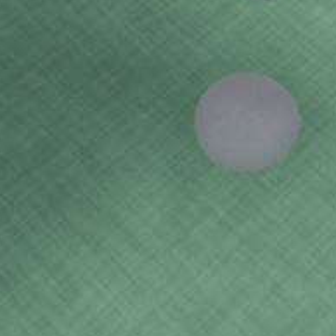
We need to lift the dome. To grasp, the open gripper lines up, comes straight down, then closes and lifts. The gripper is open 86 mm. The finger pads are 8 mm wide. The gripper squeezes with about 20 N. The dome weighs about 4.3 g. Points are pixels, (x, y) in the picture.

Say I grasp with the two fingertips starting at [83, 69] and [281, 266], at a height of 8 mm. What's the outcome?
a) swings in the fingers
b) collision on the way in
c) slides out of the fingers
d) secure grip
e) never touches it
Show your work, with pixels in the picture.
Way in: clear.
Between the pads: nothing. They close 5 mm to the side of it.
Answer: e
